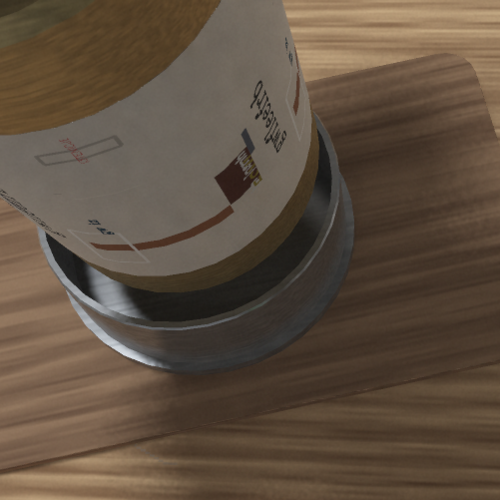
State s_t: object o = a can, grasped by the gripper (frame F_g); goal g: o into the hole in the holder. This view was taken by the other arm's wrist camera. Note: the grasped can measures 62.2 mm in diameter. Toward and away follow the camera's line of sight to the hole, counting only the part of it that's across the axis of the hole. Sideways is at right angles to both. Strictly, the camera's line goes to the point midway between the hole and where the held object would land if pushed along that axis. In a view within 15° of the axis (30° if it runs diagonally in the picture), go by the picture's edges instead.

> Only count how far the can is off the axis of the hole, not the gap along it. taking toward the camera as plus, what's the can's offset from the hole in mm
-1.9 mm
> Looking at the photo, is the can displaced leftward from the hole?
No
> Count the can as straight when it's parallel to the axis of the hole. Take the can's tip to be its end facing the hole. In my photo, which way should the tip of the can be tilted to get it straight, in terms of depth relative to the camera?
Toward the camera
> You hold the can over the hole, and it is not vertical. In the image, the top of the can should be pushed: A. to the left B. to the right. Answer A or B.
B
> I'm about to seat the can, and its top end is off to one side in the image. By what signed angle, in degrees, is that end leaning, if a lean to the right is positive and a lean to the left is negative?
-5°
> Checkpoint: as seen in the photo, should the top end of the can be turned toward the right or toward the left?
right
